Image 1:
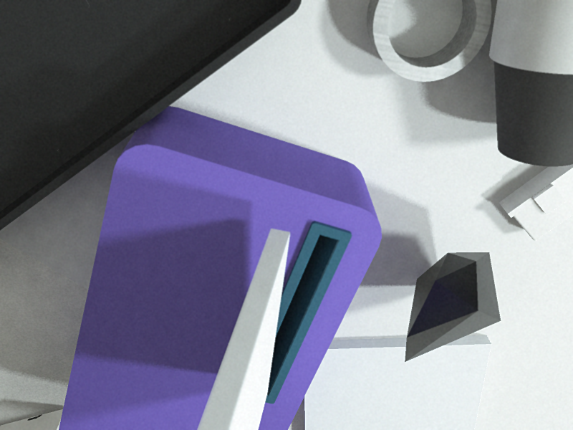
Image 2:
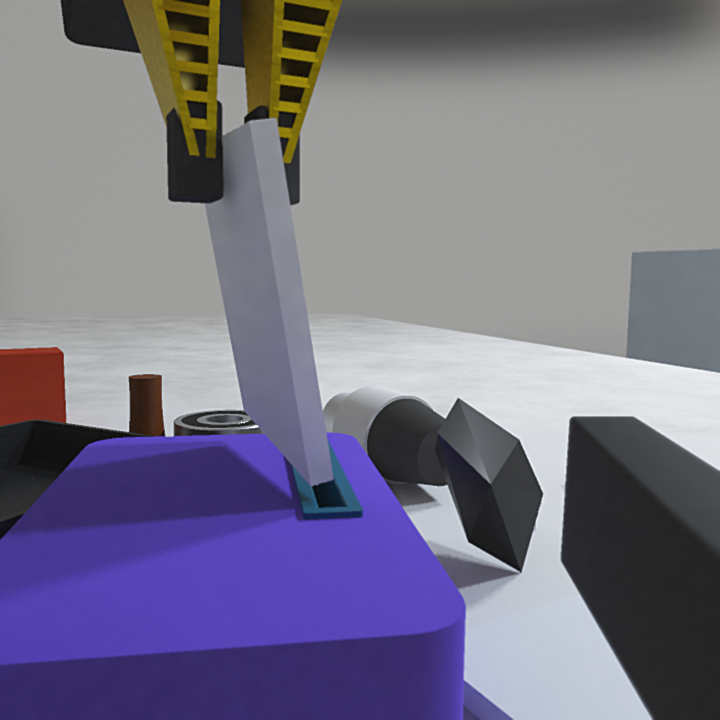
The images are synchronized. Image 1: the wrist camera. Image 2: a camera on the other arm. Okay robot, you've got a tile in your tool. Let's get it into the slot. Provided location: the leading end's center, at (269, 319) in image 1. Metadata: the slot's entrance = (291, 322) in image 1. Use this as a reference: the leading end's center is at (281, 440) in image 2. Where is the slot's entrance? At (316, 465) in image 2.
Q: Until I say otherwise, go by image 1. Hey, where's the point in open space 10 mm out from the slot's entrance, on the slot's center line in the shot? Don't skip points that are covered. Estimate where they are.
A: (292, 345)

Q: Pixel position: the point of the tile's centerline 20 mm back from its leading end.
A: (253, 371)

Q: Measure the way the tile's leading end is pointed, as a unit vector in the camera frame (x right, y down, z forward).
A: [0.18, -0.52, 0.84]

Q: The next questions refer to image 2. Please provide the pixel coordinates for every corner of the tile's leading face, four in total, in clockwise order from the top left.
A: (243, 410), (260, 406), (333, 480), (310, 486)

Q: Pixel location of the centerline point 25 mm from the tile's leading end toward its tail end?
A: (264, 340)

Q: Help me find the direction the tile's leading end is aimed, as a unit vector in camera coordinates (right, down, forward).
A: [0.14, 0.96, 0.25]

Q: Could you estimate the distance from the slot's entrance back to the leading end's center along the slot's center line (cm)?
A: 0.56

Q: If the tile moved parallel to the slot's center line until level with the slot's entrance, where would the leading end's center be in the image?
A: (281, 462)

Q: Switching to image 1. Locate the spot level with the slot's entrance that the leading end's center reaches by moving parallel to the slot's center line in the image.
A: (269, 306)

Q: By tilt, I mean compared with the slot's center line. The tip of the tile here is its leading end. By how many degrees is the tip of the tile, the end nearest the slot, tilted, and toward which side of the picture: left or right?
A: 11° to the right

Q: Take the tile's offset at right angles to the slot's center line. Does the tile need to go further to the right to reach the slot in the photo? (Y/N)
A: Y

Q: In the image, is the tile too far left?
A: Yes

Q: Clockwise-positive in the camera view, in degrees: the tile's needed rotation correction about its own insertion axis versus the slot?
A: 12°

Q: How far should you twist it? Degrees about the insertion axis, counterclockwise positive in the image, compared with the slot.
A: -12

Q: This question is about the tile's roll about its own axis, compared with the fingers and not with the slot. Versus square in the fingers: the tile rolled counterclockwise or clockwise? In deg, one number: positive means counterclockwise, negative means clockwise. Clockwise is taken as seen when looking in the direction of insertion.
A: -4

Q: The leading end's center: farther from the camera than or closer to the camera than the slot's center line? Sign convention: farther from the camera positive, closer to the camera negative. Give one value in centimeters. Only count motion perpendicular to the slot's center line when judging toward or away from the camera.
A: -0.59

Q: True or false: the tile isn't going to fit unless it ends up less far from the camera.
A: False

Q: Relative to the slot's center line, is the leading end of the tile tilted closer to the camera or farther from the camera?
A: closer

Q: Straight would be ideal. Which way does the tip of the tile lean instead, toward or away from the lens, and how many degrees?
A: Toward the lens, 3°

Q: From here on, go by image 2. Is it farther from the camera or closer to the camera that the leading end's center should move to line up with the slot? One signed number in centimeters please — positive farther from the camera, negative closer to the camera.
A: -0.28

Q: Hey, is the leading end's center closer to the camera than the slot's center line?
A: no

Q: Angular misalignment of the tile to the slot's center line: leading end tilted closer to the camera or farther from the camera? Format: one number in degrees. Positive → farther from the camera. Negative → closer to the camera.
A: 7

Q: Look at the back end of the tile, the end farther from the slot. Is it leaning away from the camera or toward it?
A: Toward it
